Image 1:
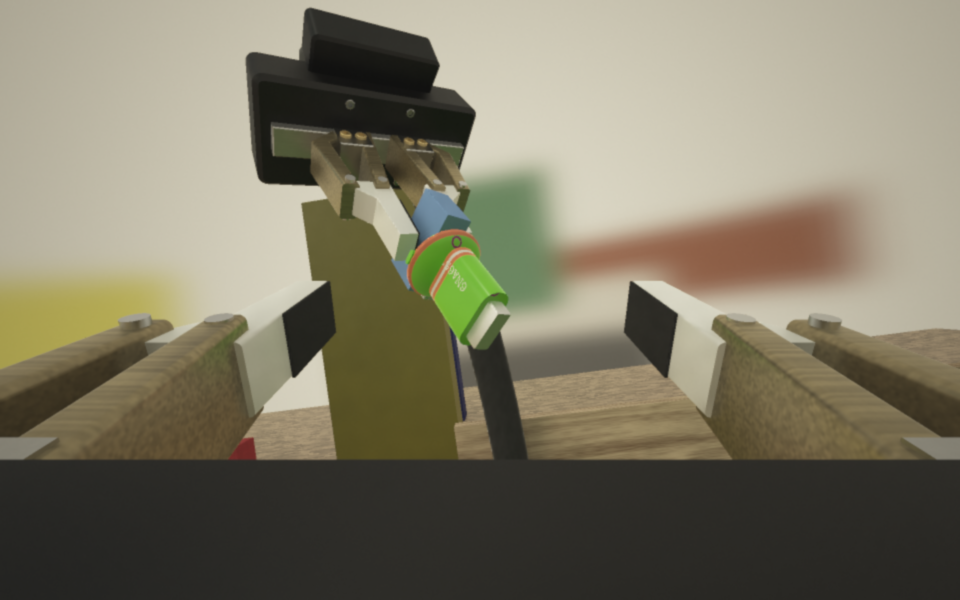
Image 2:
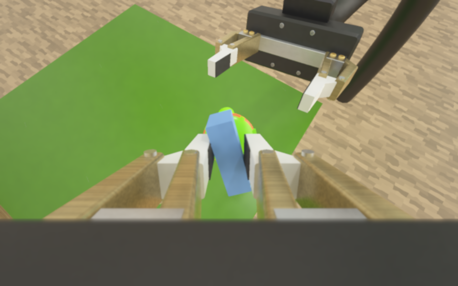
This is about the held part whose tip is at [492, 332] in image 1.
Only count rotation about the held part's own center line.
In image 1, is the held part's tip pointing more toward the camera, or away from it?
toward
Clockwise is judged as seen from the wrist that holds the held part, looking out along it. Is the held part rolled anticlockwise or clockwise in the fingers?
anticlockwise
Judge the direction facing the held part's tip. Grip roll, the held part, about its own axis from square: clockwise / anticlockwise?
clockwise
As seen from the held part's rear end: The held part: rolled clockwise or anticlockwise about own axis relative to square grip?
anticlockwise
